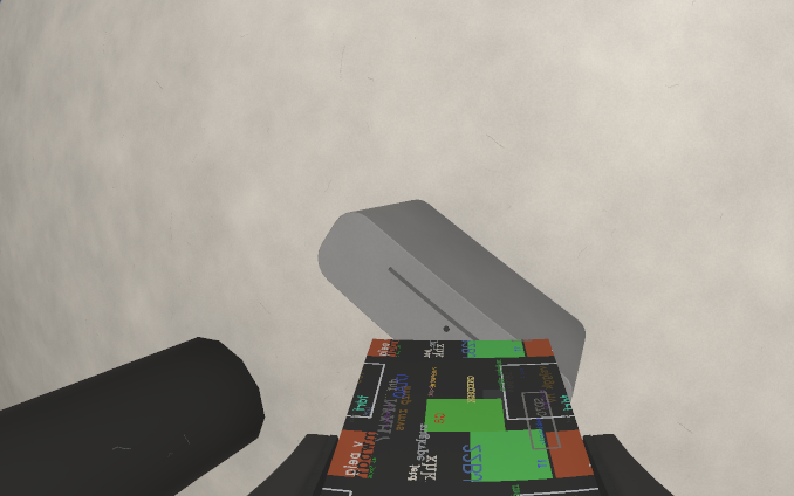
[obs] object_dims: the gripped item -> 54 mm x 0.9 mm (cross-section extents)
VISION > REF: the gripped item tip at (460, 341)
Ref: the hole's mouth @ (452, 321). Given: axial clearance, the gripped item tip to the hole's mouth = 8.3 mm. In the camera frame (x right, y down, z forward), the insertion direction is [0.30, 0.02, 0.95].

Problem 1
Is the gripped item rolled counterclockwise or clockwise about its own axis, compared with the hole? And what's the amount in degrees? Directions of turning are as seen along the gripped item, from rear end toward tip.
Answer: counterclockwise, 35°

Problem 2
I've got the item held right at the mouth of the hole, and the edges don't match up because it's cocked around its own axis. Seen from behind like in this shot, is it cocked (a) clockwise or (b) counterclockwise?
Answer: b

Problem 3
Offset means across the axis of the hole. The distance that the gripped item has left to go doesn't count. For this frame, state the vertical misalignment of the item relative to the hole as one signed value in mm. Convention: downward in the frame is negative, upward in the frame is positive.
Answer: -3.5 mm

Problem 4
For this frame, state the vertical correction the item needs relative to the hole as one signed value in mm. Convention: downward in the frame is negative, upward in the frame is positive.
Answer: +3.5 mm

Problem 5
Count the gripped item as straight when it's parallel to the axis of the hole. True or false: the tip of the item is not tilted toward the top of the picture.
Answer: False

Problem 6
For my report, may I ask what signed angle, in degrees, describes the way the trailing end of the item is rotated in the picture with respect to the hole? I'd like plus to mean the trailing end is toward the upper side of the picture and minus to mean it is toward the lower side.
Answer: -8°

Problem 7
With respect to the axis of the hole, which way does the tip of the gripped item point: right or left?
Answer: left

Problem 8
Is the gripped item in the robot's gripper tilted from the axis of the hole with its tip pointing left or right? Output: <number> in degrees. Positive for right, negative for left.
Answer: -17

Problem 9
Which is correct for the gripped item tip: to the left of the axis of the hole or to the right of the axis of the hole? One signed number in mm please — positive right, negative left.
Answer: 5.3

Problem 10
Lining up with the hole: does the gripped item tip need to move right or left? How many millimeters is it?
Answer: left, 5.3 mm
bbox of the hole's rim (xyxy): [389, 268, 518, 373]
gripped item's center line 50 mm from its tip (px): (460, 448)
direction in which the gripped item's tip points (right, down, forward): [0.00, -0.13, 0.99]
